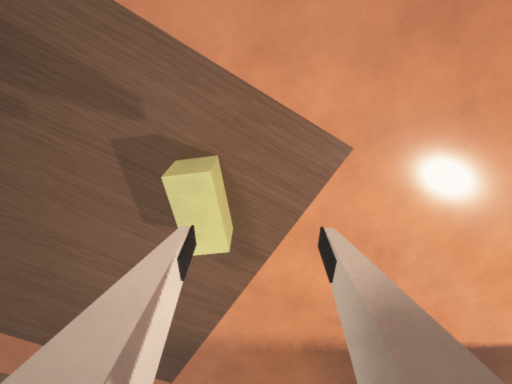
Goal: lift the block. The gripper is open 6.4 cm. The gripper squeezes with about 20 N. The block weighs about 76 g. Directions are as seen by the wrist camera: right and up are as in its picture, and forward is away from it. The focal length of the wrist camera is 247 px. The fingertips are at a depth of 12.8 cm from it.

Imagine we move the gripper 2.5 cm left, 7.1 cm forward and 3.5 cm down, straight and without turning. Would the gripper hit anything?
No

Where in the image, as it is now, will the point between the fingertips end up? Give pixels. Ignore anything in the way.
(225, 263)

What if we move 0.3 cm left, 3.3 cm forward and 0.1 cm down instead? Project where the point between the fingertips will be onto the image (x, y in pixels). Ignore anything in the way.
(252, 228)

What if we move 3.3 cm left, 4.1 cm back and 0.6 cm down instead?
(162, 274)

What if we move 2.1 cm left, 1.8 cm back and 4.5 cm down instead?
(209, 343)

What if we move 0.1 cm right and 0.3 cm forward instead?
(258, 234)

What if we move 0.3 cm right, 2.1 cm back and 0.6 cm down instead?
(265, 257)

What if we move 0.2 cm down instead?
(257, 240)

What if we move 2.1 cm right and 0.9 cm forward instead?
(295, 232)

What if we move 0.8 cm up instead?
(257, 221)
